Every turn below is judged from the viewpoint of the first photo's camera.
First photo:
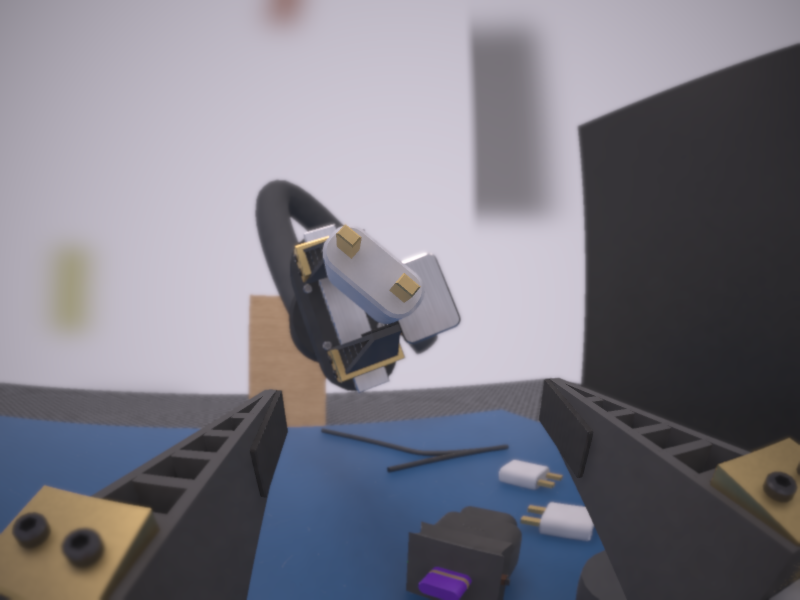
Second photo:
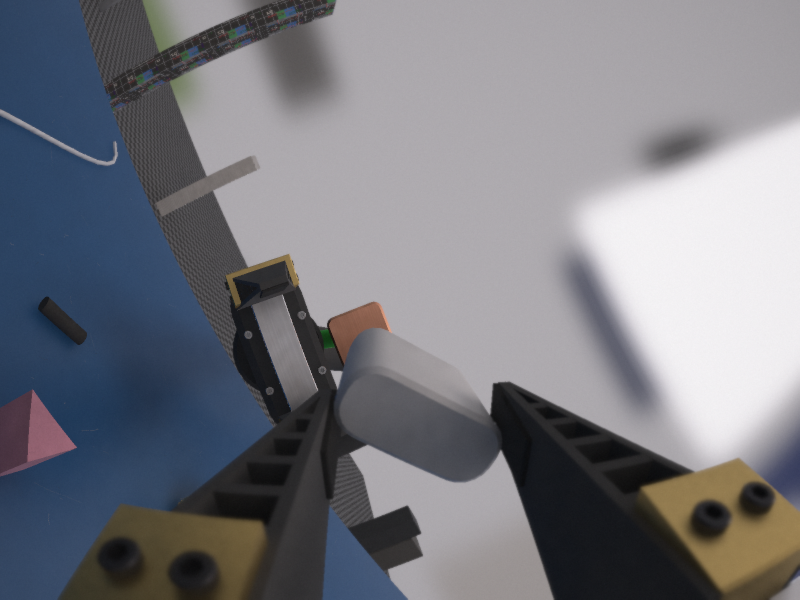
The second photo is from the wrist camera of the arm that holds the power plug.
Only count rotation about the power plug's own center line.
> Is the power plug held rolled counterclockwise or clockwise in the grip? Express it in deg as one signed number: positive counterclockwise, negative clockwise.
31
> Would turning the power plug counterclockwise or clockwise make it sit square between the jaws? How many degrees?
31 degrees clockwise
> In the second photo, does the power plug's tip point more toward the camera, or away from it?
Away
